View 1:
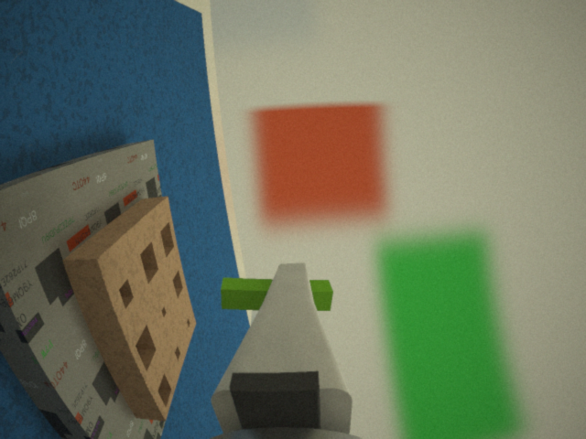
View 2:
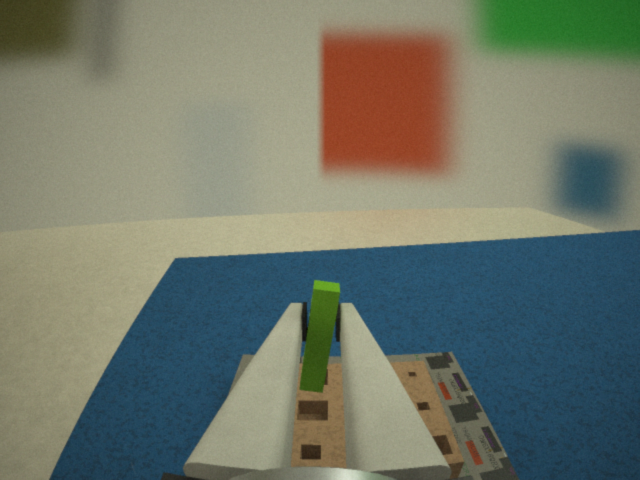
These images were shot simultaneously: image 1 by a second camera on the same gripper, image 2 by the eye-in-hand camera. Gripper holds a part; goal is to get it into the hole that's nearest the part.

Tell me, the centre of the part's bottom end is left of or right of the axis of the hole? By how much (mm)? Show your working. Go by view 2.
Leading end at (311, 384), hole at (310, 451)
Gap along the axis ≈ 61.8 mm
Pushed straight in, it lands at (313, 451)
Its miss has a component of 2.8 px right
Scale that way ≈ 1.47 px/mm
Offset = 2.8 / 1.47 = 1.9 mm
So: right, 1.9 mm

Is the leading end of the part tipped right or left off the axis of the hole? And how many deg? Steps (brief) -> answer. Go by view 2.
Leading end at (311, 384)
50 mm back along its center line: (323, 308)
If it were straight, that would be at (309, 309)
The difference has a component of 14.0 px right
At about 1.92 px/mm, that's 14.0 / 1.92 = 7.3 mm
Its back end leans asin(7.3 / 50) = 8° that way, so its leading end points left
So: left, 8°

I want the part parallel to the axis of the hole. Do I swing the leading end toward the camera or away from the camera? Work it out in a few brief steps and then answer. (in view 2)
If it were straight, the part would be seen about 51° from end-on
It's seen about 54° from end-on
Its back end leans 54 - 51 = 3° away from the camera, so its leading end points toward the camera
So: away
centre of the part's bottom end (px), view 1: (222, 293)
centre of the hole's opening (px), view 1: (126, 293)
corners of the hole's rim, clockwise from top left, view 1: (127, 278), (133, 297), (125, 309), (118, 289)
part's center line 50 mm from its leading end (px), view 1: (308, 295)
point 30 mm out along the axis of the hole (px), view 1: (170, 292)
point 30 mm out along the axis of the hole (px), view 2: (309, 422)
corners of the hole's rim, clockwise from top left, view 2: (301, 444), (321, 444), (320, 459), (300, 459)
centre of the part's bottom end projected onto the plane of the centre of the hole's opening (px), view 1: (127, 295)

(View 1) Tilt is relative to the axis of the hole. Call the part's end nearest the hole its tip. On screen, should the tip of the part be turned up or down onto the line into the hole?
down
